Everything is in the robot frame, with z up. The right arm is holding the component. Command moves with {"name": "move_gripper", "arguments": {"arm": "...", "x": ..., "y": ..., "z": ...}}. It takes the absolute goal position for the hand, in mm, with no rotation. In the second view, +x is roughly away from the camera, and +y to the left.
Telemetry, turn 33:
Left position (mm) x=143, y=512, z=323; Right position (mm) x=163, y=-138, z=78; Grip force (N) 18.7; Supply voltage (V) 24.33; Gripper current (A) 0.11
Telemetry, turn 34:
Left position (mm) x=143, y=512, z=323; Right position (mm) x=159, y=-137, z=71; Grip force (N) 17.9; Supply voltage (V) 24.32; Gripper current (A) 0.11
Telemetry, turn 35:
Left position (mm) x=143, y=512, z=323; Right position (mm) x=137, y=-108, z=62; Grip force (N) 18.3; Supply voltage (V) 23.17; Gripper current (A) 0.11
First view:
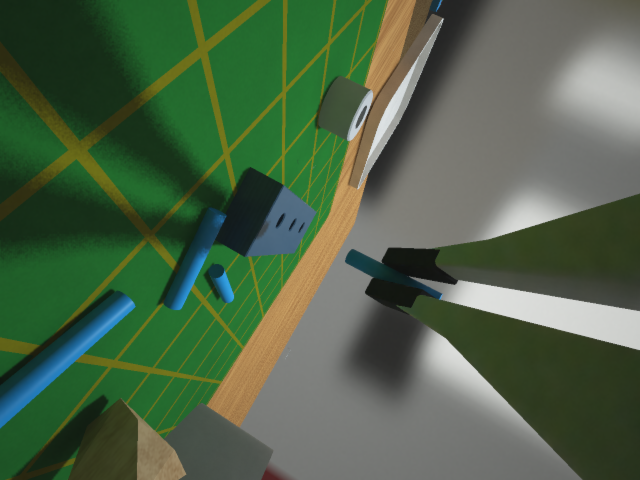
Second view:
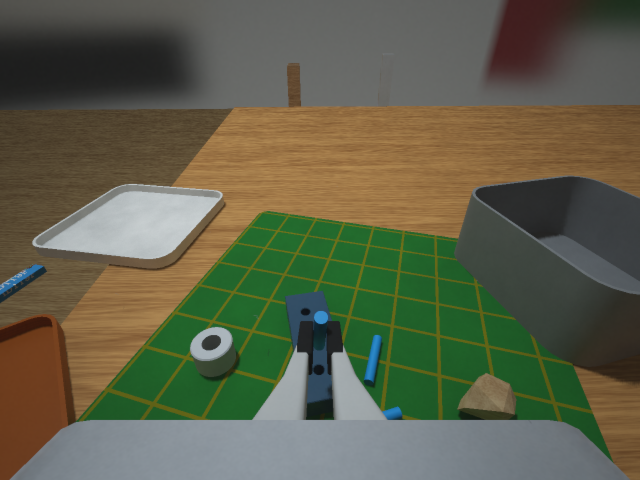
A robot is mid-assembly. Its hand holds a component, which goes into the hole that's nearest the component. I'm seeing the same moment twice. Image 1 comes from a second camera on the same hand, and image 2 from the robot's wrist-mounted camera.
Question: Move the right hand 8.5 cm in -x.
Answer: {"name": "move_gripper", "arguments": {"arm": "right", "x": 52, "y": -108, "z": 62}}
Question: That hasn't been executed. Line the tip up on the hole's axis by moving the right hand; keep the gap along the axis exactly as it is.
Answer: {"name": "move_gripper", "arguments": {"arm": "right", "x": 144, "y": -109, "z": 62}}
